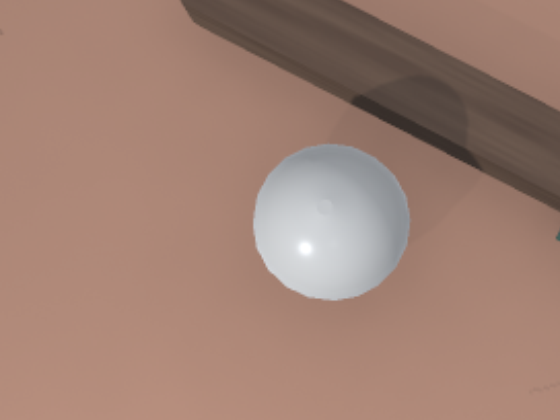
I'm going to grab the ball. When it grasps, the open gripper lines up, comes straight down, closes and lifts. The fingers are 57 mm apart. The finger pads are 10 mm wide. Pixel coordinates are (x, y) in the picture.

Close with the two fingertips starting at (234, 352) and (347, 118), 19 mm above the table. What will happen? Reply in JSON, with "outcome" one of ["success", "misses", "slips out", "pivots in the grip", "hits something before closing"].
{"outcome": "success"}
